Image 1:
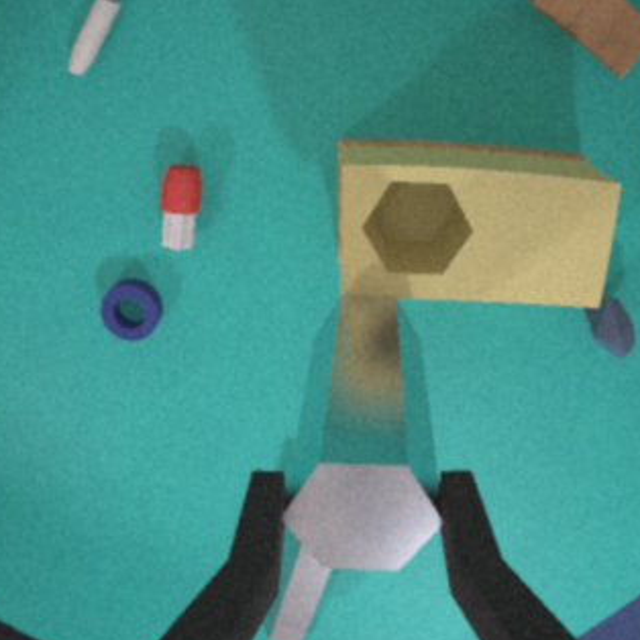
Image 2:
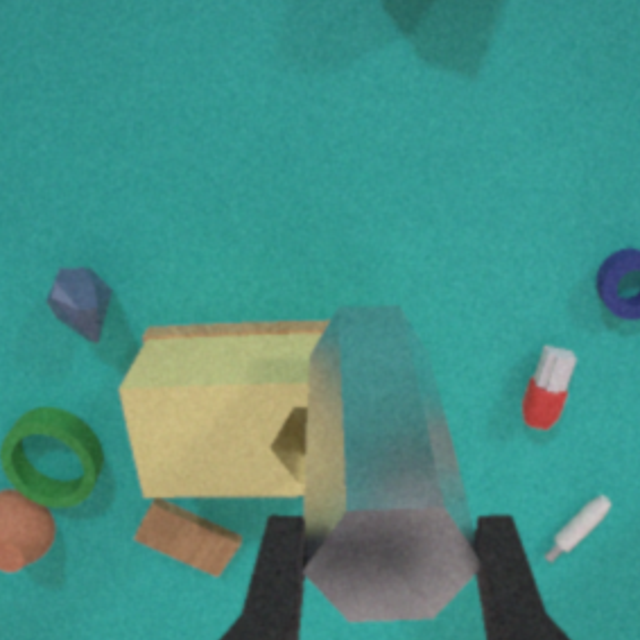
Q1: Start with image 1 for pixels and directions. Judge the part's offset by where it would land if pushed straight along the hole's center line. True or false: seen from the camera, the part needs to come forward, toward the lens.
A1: True

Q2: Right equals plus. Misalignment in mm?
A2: -22 mm

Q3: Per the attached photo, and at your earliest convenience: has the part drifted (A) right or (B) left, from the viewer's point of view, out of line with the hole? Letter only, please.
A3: B

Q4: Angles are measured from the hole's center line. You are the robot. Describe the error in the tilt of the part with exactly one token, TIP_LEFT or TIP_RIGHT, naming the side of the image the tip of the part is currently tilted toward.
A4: TIP_RIGHT

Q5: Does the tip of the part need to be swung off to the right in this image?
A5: No.
